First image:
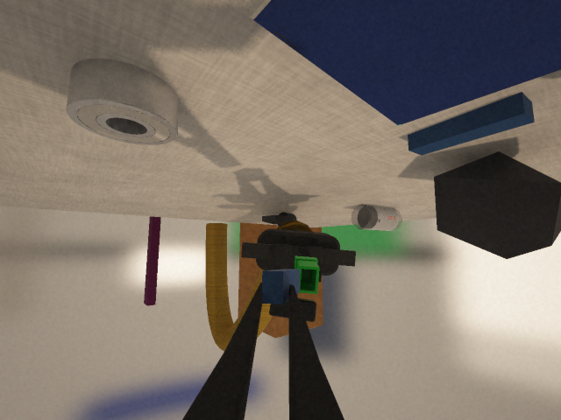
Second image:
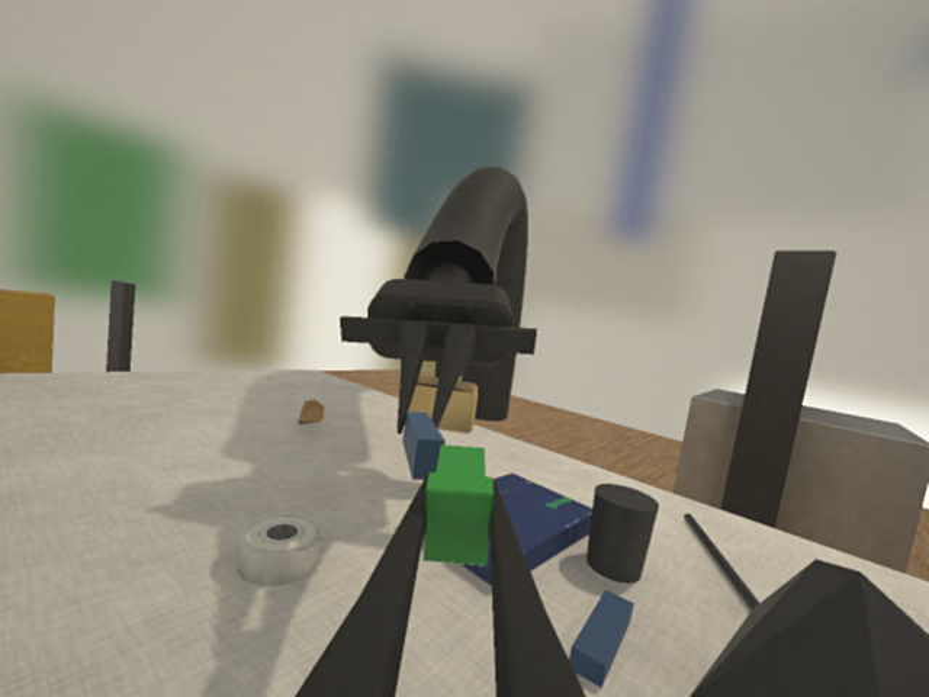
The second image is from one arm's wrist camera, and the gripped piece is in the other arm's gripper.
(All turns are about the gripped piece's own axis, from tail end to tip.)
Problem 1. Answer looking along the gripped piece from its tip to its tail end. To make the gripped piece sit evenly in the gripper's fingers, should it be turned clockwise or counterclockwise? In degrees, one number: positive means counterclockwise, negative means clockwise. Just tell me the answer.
+4
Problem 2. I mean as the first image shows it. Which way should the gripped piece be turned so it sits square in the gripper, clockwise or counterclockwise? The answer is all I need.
Clockwise
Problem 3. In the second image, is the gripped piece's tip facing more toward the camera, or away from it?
Toward
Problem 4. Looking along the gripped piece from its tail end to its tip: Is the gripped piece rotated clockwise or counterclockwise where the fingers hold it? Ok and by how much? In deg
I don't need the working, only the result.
Counterclockwise, 4°
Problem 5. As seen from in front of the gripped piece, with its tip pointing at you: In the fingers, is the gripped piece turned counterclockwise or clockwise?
Clockwise
